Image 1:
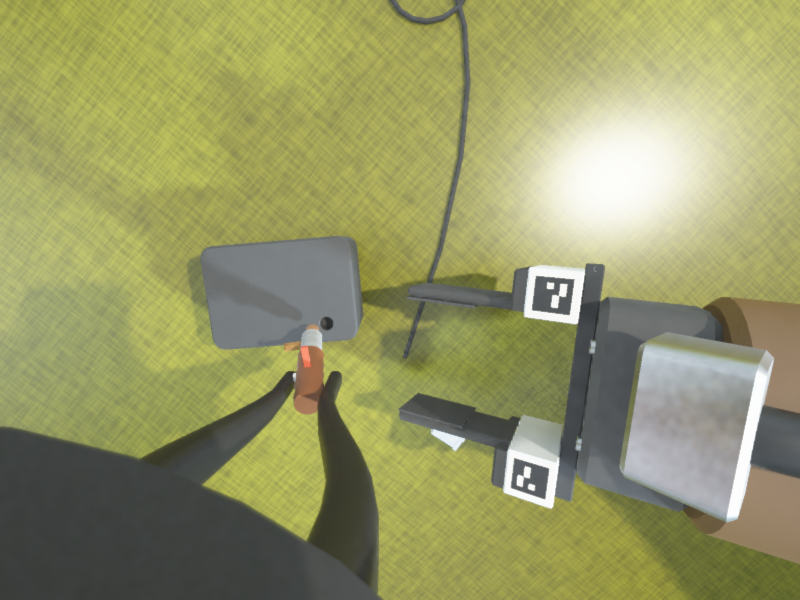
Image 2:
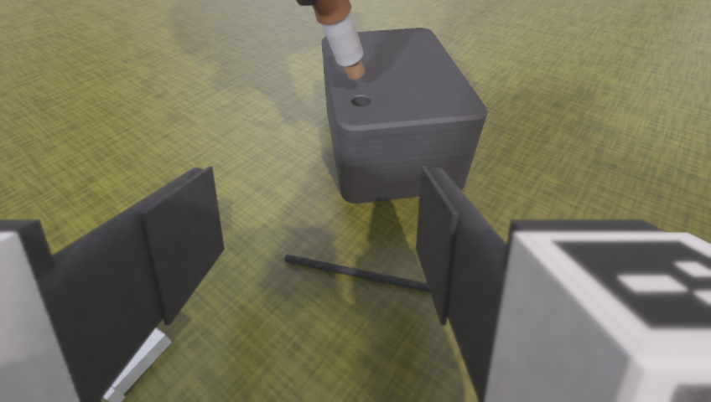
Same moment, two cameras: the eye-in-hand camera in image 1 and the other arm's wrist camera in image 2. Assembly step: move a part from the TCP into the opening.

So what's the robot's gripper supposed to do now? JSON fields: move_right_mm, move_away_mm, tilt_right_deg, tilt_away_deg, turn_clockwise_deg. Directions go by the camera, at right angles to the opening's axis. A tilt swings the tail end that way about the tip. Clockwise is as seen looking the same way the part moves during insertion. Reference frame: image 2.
{"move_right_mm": 1.5, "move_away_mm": -4.6, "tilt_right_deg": 17, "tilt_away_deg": 11, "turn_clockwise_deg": 0}
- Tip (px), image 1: (312, 329)
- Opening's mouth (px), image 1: (326, 323)
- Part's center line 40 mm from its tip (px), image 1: (308, 393)
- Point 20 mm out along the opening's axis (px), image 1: (317, 335)
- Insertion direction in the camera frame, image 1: [0.00, -0.14, 0.99]
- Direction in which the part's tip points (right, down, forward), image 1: [-0.16, -0.43, 0.89]
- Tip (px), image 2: (356, 73)
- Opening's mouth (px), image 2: (360, 100)
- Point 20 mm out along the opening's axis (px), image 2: (361, 32)
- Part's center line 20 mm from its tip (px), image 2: (332, 10)
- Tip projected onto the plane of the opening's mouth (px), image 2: (356, 92)
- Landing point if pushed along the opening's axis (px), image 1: (315, 326)
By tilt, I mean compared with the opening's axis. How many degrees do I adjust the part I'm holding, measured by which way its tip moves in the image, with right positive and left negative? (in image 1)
9°
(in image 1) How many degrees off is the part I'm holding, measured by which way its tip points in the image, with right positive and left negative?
-9°
